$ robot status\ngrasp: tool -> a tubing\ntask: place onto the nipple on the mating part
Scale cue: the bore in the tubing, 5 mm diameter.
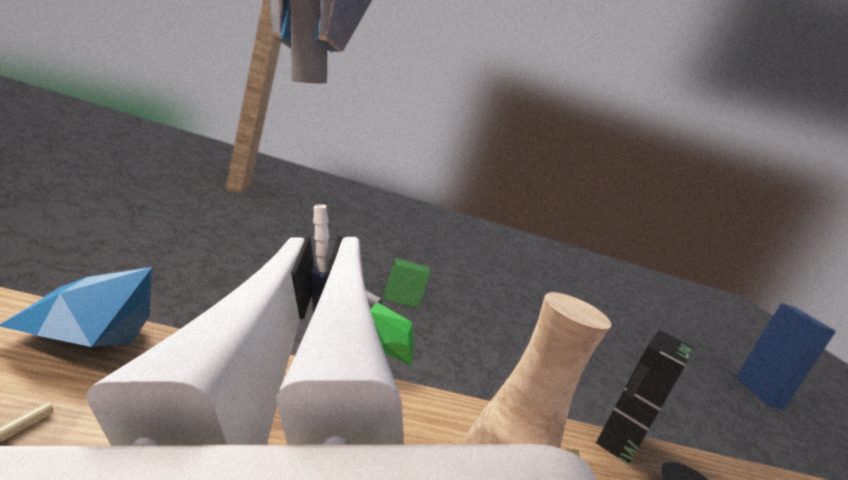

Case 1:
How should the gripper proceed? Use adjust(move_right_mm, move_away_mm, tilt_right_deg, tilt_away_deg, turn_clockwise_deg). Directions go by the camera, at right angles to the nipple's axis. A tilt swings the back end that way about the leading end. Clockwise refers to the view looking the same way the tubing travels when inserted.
adjust(0.8, -4.2, -3, 2, 0)

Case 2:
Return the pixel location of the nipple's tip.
(320, 206)

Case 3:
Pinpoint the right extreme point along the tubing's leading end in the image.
(327, 83)

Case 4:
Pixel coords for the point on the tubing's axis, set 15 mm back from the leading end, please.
(309, 25)

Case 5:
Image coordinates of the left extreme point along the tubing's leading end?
(291, 80)

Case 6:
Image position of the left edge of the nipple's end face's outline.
(314, 206)

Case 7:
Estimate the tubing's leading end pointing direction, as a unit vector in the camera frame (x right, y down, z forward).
[-0.08, 0.93, 0.35]

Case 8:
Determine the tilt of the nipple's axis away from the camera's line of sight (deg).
74.9

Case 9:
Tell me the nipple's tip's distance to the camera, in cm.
15.2 cm

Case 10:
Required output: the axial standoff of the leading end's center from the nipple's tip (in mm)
36.3

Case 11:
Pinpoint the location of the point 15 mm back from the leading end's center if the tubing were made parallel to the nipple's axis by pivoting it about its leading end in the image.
(305, 25)

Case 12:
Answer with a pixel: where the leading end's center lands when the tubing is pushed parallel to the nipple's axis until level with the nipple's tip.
(317, 203)

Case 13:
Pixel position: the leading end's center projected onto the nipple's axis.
(312, 82)
